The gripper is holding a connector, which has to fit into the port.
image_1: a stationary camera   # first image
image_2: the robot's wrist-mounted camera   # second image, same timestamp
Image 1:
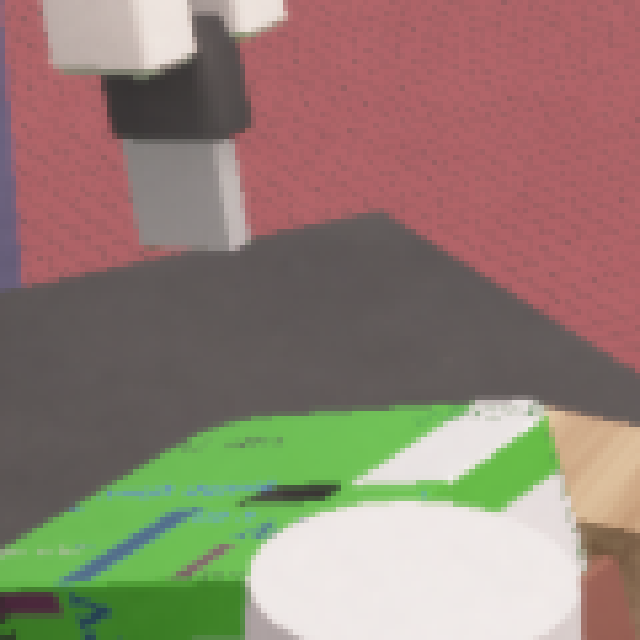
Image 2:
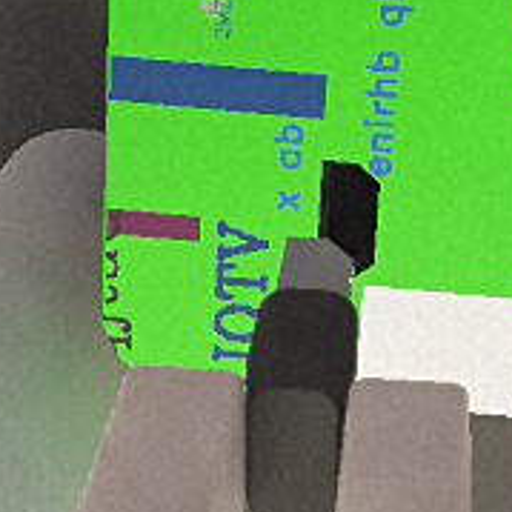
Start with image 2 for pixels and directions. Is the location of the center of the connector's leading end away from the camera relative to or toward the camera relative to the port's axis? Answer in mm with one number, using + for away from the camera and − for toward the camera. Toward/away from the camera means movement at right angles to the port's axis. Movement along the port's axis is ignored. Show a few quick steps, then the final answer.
Image 2: tip at (318, 301), port at (347, 221)
Image 1: tip at (200, 242), port at (293, 493)
Let g be the gap along the axis, d the offset away from image 2's camera, and s the offset to the right in image 2
s ≈ -0.7 mm
In image 2 it looks 10.5 mm out along the axis: 0.33 g + 0.94 d = 10.5
In image 1 it looks 41.6 mm out along the axis: 0.97 g - 0.21 d + 0.15 s = 41.6
Solving: g = 42.2 mm, d = -3.6 mm
Answer: -3.6

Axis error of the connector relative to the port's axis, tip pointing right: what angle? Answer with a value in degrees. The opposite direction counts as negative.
-4

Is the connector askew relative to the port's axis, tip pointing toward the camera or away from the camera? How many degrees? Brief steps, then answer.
If it were straight, the connector would be seen about 22° from end-on
It's seen about 29° from end-on
Its back end leans 29 - 22 = 7° away from the camera, so its tip points toward the camera
Answer: toward, 7°

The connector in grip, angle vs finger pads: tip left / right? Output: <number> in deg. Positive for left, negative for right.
0

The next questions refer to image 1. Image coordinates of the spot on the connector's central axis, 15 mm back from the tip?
(184, 147)

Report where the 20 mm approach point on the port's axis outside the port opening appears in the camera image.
(258, 376)

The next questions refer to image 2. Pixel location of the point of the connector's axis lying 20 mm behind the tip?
(304, 387)

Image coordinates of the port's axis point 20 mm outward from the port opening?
(334, 267)

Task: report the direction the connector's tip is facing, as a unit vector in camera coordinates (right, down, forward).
[0.00, -0.43, 0.90]

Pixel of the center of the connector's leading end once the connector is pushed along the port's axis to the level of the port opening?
(349, 199)

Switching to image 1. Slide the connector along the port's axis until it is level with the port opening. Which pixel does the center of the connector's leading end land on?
(277, 494)
